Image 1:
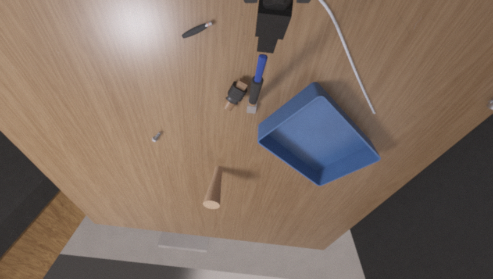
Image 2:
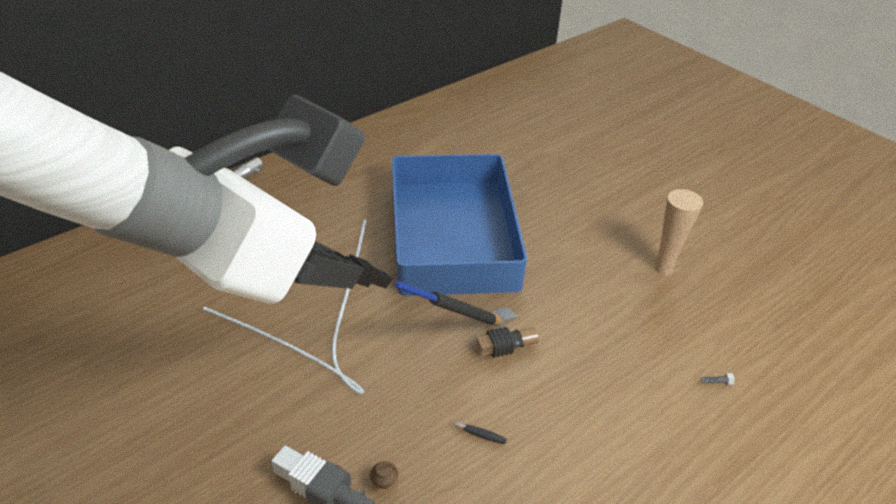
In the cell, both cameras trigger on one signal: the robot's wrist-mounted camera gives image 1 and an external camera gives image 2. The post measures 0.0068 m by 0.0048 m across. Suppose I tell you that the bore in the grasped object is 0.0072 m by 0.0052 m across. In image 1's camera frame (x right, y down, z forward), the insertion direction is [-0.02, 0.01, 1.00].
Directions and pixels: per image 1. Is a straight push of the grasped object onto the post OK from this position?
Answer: Yes. It's lined up and straight, so push it straight on.

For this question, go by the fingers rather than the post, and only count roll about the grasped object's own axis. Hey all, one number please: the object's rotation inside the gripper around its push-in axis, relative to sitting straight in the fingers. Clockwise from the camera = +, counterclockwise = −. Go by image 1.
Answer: 6.4°

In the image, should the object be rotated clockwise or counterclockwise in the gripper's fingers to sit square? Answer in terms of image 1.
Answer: counterclockwise
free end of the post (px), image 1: (263, 56)
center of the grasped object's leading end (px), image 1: (265, 46)
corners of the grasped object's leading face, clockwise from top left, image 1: (258, 38), (274, 40), (273, 53), (256, 51)
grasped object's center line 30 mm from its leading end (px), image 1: (272, 15)
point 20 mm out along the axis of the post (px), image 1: (266, 42)
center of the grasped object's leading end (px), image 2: (385, 280)
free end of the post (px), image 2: (397, 284)
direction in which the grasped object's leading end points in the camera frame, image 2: [0.50, 0.22, 0.83]
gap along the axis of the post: 15.7 mm
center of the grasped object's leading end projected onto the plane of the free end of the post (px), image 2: (397, 284)
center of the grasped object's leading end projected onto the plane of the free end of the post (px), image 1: (263, 56)

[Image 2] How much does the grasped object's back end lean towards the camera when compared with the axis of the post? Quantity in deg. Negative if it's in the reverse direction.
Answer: 0.1
